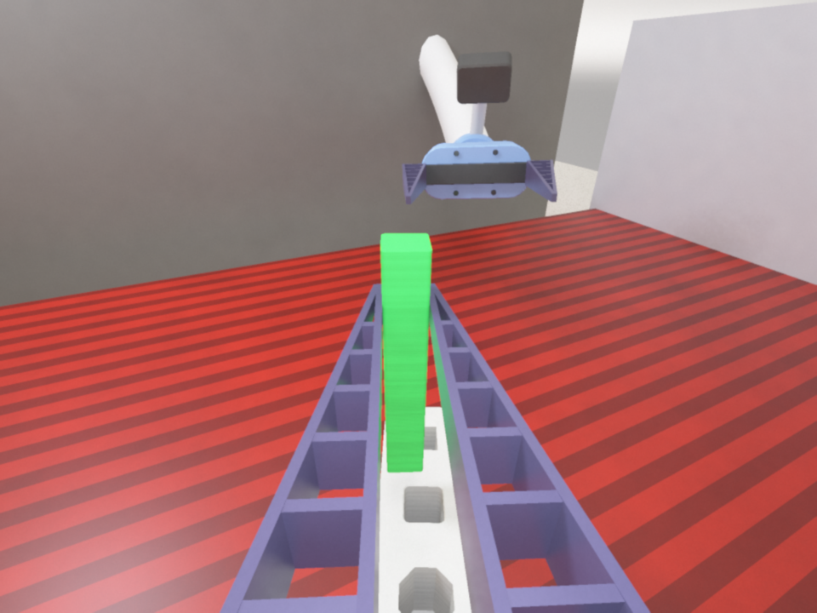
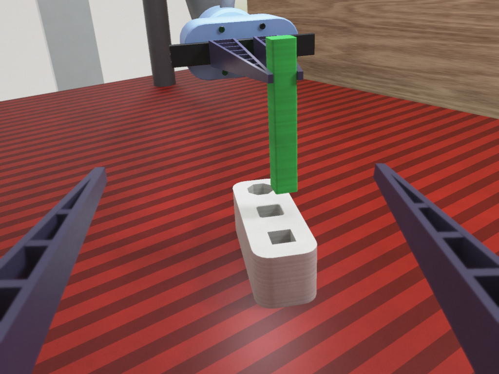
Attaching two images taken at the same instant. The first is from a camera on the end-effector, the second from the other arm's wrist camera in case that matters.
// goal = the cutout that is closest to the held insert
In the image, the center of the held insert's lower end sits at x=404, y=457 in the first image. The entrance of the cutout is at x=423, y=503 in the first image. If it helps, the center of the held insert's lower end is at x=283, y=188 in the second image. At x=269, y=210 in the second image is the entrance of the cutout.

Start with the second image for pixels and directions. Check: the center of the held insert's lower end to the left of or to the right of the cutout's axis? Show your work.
Tip at x=283, y=188, cutout at x=269, y=210
Gap along the axis ≈ 19.8 mm
Pushed straight in, it lands at x=284, y=214
Its miss has a component of 14.3 px to the right
Scale that way ≈ 1.42 px/mm
Offset = 14.3 / 1.42 = 10.1 mm
Answer: Right

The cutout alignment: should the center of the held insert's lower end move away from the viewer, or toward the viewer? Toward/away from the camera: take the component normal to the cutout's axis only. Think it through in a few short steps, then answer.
The second image: tip at x=283, y=188, cutout at x=269, y=210
The first image: tip at x=404, y=457, cutout at x=423, y=503
Let g be the gap along the axis, d the offset away from the second image's camera, and s the offset to the right in the second image
s ≈ 10.1 mm
In the second image it looks 14.5 mm out along the axis: 0.88 g + 0.47 d - 0.01 s = 14.5
In the first image it looks 17.1 mm out along the axis: 0.56 g - 0.82 d + 0.12 s = 17.1
Solving: g = 19.7 mm, d = -5.9 mm
Answer: Away

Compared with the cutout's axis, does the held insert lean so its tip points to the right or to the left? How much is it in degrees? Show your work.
Tip at x=283, y=188
50 mm back along its center line: x=282, y=117
If it were straight, that would be at x=282, y=117
The difference has a component of 0.0 px to the left
At about 1.59 px/mm, that's 0.0 / 1.59 = 0.0 mm
Its top leans asin(0.0 / 50) = 0° that way
Answer: 0 deg
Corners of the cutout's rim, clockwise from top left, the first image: x=404, y=485, x=442, y=485, x=444, y=522, x=403, y=521
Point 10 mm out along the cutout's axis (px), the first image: x=424, y=488
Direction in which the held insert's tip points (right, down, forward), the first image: [-0.01, 0.87, 0.50]
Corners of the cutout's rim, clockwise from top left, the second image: x=255, y=206, x=279, y=203, x=284, y=214, x=260, y=217
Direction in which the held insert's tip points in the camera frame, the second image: [0.05, 0.90, 0.43]
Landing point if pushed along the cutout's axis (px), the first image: x=404, y=487
